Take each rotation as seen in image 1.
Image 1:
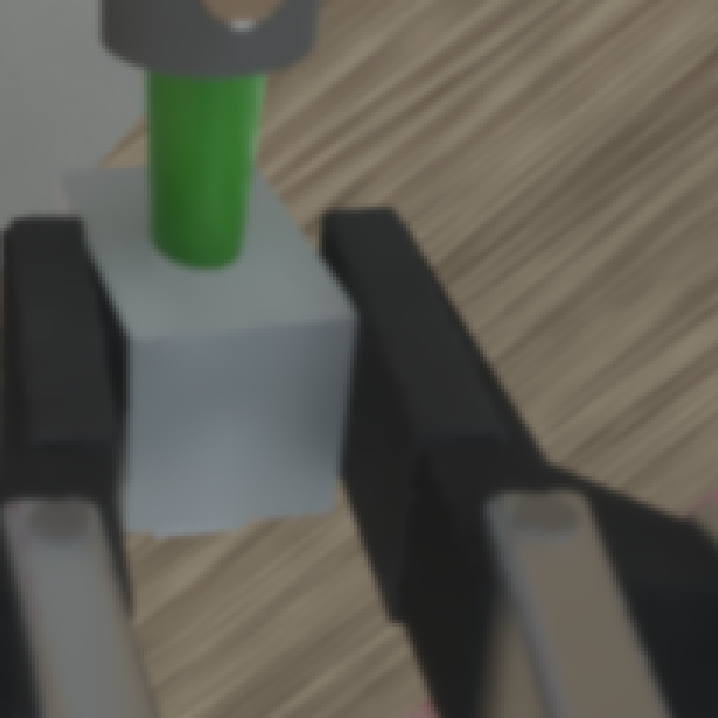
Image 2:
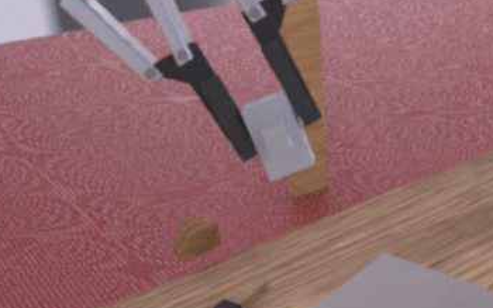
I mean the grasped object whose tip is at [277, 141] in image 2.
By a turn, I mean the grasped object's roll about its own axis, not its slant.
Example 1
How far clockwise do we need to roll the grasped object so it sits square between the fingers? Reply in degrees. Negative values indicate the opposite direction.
8
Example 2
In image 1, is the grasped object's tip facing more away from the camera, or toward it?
Away
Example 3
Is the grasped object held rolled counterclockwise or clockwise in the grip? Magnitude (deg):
8 degrees counterclockwise
